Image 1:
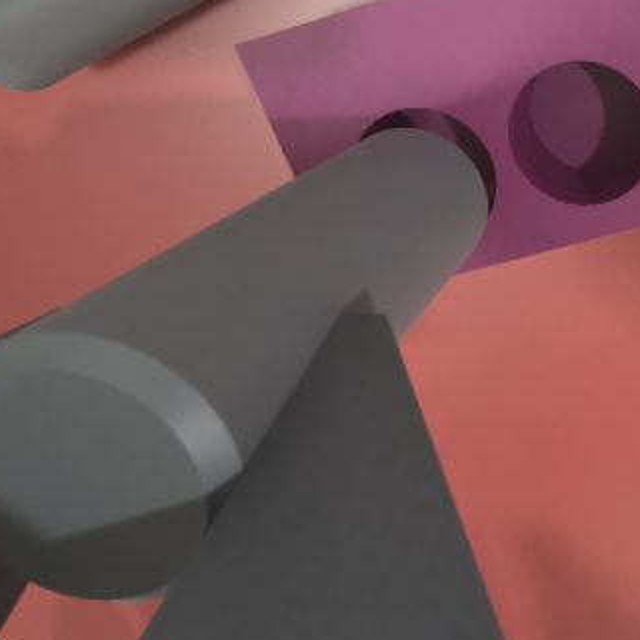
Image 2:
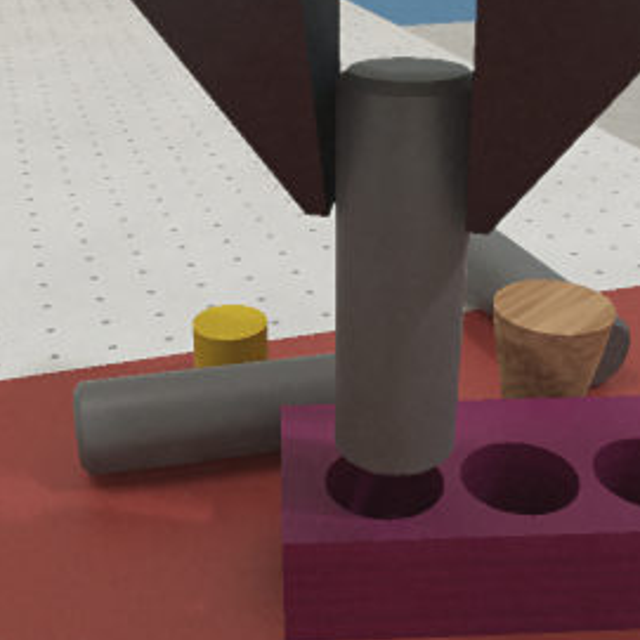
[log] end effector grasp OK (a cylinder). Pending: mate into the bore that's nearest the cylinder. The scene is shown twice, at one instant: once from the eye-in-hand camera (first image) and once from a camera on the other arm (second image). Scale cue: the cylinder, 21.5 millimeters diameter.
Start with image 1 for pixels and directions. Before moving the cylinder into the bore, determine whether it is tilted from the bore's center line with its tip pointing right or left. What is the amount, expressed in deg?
1° right

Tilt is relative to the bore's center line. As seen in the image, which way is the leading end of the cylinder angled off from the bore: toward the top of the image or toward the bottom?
bottom

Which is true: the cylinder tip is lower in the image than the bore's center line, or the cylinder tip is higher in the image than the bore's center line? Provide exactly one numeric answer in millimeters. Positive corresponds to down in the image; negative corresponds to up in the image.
0.3

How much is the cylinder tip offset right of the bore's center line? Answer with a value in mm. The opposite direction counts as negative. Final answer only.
1.6
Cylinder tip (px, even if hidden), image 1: (416, 198)
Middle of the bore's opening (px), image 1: (424, 179)
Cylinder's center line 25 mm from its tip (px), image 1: (341, 262)
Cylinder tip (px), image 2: (394, 447)
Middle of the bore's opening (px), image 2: (384, 481)
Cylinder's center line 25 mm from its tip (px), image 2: (398, 323)
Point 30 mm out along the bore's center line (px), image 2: (390, 340)
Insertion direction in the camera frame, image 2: [0.00, 0.86, 0.51]
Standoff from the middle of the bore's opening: 8.2 mm
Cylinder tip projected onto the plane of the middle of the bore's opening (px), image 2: (392, 483)
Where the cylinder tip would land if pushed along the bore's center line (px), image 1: (434, 181)

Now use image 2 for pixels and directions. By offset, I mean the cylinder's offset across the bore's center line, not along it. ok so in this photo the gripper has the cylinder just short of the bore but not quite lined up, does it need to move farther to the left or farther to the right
farther to the left

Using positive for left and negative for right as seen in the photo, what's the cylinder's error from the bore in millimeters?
-1.5 mm

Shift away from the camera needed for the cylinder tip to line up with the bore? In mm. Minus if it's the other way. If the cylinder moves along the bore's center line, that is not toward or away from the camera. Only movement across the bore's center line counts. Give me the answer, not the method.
0.5
